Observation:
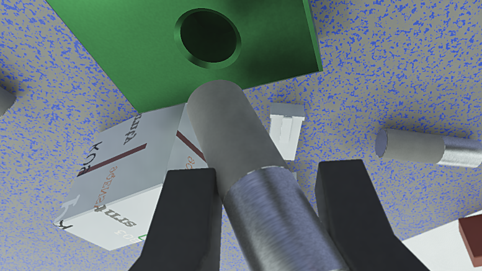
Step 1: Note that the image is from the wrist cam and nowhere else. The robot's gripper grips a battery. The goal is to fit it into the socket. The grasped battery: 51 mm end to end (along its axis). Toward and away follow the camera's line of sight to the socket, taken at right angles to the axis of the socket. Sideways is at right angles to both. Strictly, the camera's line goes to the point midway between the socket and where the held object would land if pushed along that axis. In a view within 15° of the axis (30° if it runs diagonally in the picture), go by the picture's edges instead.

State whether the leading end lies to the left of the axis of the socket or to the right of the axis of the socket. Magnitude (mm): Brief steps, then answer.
Leading end at (216, 104), socket at (208, 41)
Gap along the axis ≈ 27.7 mm
Pushed straight in, it lands at (228, 44)
Its miss has a component of 20.1 px to the right
Scale that way ≈ 3.57 px/mm
Offset = 20.1 / 3.57 = 5.6 mm
Answer: Right, 5.6 mm
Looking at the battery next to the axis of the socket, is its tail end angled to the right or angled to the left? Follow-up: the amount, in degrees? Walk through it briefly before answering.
Leading end at (216, 104)
30 mm back along its center line: (262, 198)
If it were straight, that would be at (196, 211)
The difference has a component of 61.2 px to the right
At about 5.46 px/mm, that's 61.2 / 5.46 = 11.2 mm
Its tail end leans asin(11.2 / 30) = 22° that way, so its leading end points to the left
Answer: Right, 22°
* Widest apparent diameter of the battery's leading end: 60 px
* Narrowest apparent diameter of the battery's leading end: 47 px
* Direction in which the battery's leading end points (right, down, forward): [-0.44, -0.68, 0.58]
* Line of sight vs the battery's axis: 39°
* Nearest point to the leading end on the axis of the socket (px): (191, 101)
